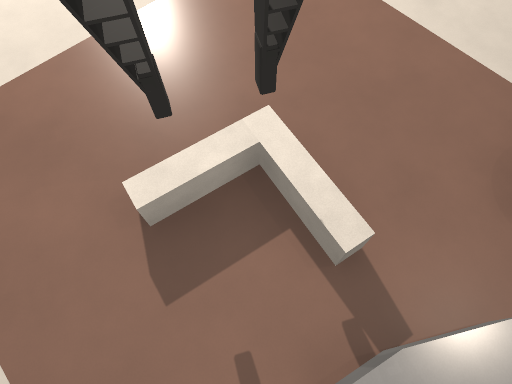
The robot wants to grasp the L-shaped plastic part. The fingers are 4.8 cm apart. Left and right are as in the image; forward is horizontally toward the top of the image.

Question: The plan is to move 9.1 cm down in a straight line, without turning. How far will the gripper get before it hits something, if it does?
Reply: About 4.0 cm
